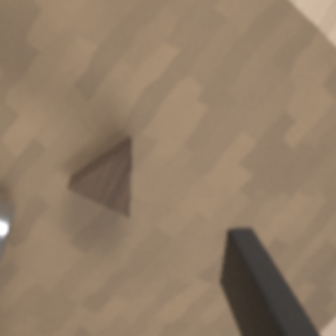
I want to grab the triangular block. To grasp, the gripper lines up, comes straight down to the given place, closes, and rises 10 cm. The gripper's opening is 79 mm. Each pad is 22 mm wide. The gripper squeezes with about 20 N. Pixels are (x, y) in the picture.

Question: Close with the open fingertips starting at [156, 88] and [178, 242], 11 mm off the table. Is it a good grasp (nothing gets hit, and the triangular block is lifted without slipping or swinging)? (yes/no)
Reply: no
